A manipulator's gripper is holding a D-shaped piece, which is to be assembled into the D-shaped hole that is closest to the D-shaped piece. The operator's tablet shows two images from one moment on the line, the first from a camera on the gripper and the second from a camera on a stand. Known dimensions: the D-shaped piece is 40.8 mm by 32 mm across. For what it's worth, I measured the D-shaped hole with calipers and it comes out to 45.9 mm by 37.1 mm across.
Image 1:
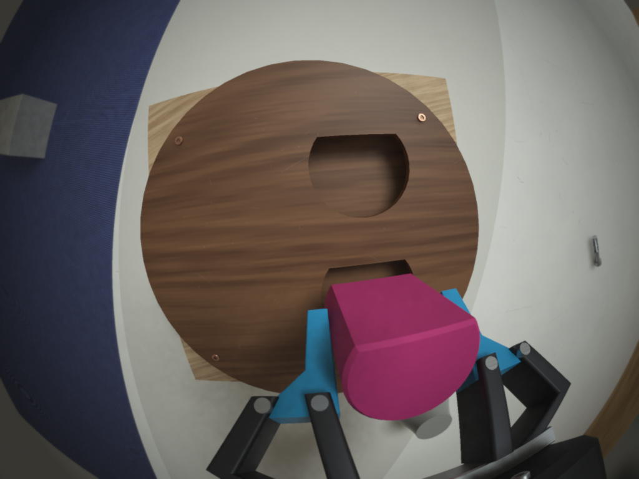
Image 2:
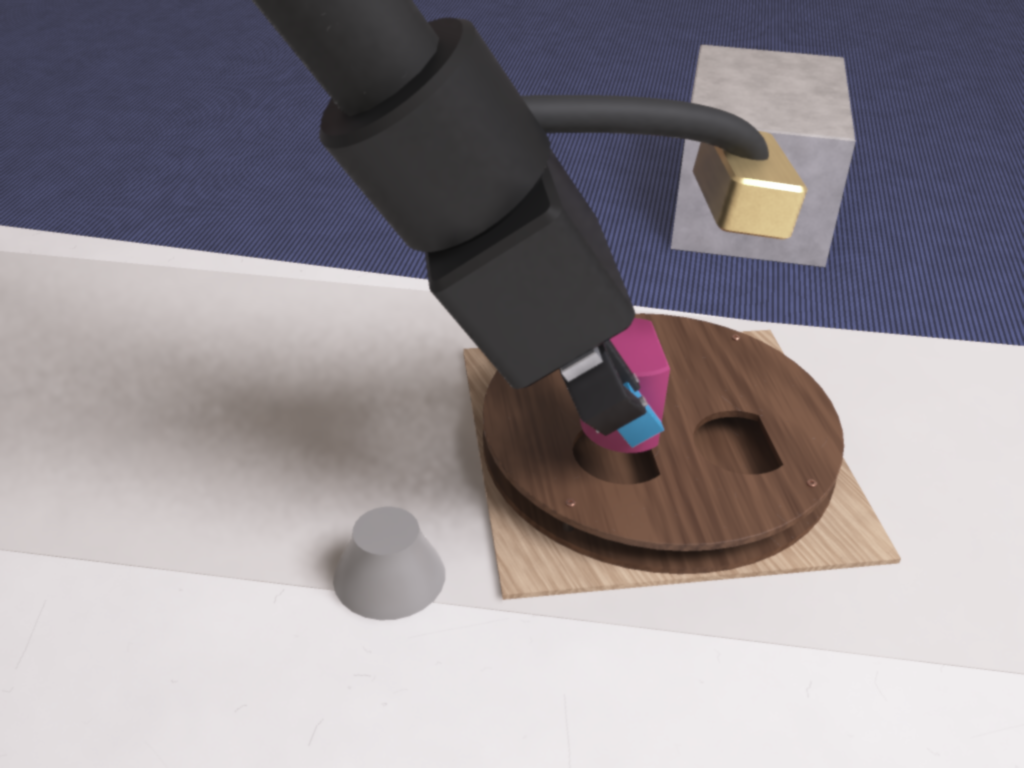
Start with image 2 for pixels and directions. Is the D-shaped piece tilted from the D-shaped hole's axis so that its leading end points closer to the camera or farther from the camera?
farther

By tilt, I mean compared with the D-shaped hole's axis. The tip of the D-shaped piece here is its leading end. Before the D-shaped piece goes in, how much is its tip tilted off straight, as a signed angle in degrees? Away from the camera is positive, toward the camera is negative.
+2°
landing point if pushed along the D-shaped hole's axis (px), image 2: (621, 447)
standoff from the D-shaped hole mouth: 14.4 mm
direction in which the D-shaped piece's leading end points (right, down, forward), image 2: [-0.03, 0.77, 0.64]
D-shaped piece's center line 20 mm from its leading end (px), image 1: (388, 326)
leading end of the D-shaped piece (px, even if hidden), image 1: (372, 304)
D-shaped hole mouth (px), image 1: (369, 292)

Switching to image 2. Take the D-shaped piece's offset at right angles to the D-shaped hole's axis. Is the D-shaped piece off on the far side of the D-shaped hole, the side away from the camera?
Yes
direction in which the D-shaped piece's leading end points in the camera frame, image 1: [-0.09, -0.14, 0.99]
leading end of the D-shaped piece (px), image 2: (624, 424)
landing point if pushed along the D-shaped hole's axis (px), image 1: (365, 292)
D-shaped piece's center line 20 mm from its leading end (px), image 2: (628, 390)
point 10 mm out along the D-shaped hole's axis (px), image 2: (623, 434)

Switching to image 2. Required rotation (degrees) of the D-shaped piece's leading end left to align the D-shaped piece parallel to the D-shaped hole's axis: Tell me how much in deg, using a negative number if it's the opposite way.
-1
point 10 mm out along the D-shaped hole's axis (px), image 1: (375, 300)
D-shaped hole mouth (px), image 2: (621, 450)
